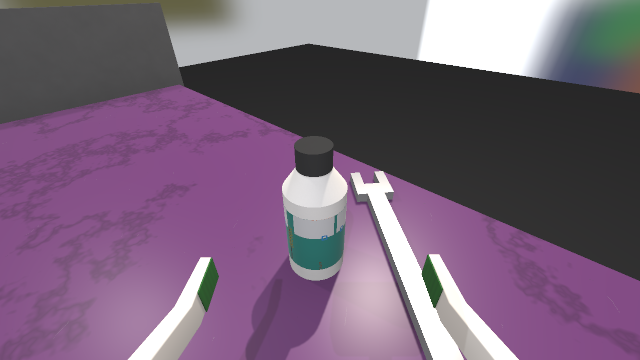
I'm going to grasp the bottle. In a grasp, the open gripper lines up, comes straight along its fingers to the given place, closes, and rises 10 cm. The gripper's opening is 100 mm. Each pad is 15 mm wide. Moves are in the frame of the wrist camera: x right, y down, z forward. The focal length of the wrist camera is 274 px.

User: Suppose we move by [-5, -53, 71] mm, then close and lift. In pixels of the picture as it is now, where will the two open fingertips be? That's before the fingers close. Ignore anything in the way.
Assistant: [245, 165] and [380, 163]

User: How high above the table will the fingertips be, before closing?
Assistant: 105 mm

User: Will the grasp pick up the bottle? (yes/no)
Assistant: yes
